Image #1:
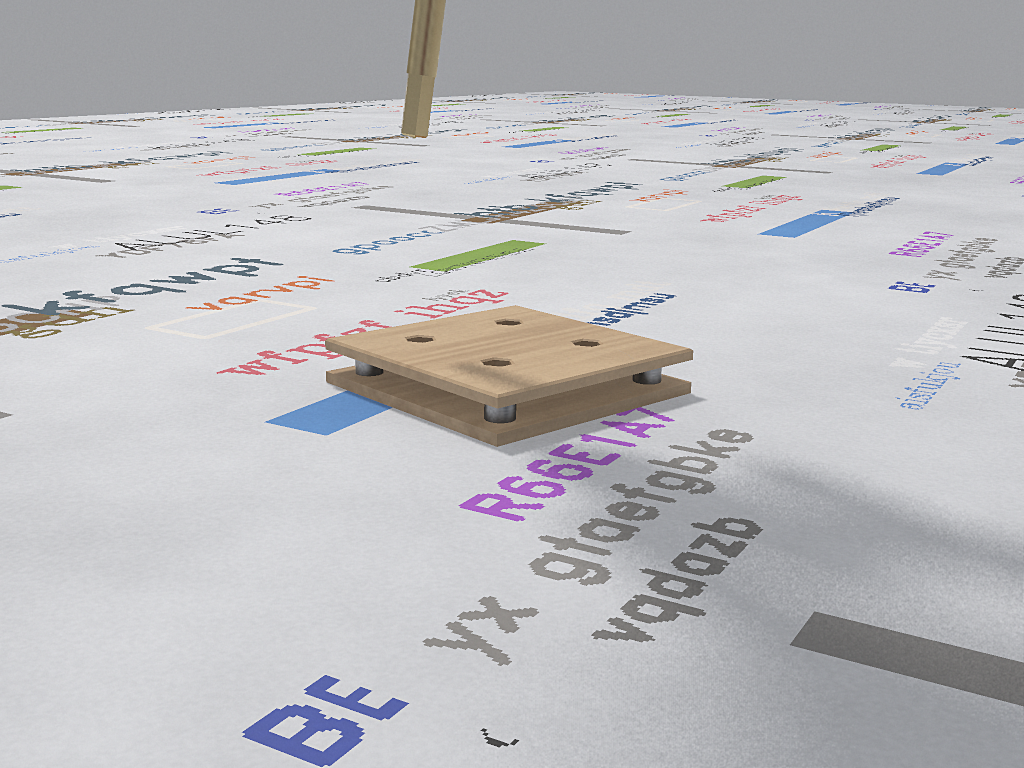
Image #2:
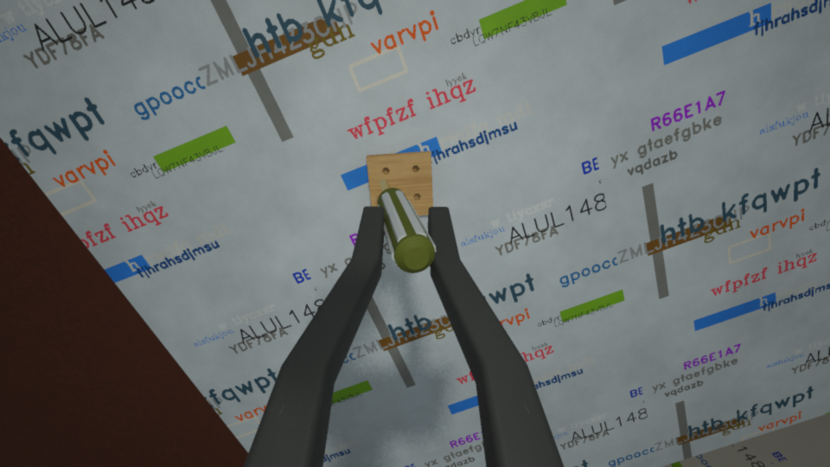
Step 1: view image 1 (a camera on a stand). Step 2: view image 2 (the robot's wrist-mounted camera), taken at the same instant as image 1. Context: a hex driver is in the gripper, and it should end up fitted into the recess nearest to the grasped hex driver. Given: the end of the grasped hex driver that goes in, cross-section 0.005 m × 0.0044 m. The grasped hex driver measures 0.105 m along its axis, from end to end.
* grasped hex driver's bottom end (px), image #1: [413, 136]
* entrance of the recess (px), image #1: [420, 338]
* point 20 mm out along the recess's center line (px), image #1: [419, 225]
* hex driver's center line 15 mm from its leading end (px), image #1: [425, 44]
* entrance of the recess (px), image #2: [385, 171]
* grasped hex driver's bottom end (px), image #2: [383, 182]
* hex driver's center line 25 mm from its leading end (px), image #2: [388, 193]
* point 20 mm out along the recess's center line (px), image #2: [385, 176]
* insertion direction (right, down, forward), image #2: [-0.07, -0.35, 0.93]
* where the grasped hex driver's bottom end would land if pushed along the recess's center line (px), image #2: [384, 171]
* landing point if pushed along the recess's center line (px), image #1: [415, 339]
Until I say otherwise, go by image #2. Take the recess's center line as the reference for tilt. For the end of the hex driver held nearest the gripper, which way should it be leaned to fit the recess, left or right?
left
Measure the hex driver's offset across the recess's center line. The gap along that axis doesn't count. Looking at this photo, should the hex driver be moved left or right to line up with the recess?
It should be moved right.
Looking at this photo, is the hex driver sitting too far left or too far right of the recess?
It's sitting too far left.
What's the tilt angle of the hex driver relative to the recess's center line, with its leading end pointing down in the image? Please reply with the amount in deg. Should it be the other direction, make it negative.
-3
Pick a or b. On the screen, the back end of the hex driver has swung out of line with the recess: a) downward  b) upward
a
